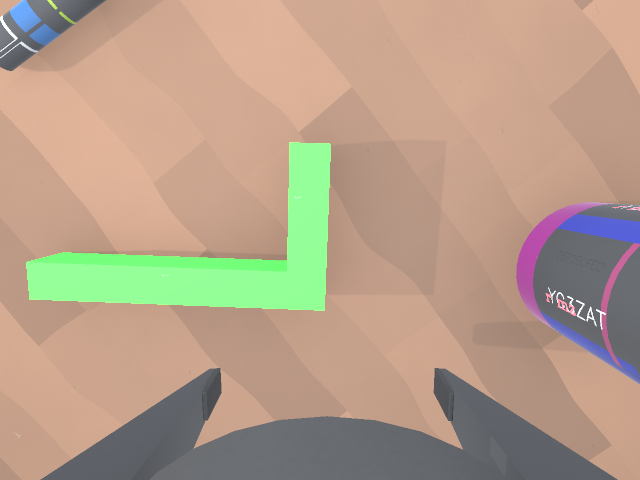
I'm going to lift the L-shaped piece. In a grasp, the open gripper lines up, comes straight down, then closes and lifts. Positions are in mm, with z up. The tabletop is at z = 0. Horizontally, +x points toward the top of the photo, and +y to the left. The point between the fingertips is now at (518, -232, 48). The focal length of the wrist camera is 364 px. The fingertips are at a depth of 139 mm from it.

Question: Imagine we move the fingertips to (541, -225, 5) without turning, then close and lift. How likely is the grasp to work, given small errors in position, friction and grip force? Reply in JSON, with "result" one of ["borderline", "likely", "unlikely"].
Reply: {"result": "unlikely"}

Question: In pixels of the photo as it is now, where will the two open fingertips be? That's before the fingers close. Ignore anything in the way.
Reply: (230, 290) and (396, 289)

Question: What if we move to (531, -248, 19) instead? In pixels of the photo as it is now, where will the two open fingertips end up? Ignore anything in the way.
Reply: (272, 320) and (450, 320)
